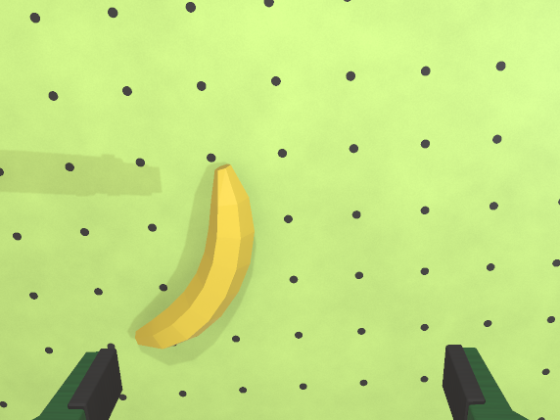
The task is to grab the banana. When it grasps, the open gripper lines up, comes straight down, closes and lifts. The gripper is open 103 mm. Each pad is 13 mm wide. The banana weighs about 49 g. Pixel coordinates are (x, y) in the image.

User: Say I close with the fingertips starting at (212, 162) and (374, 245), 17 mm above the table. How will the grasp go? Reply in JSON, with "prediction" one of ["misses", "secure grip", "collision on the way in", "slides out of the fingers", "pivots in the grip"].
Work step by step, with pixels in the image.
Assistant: Way in: clear.
Between the pads: nothing. They close 6 mm short of it.
Answer: {"prediction": "misses"}
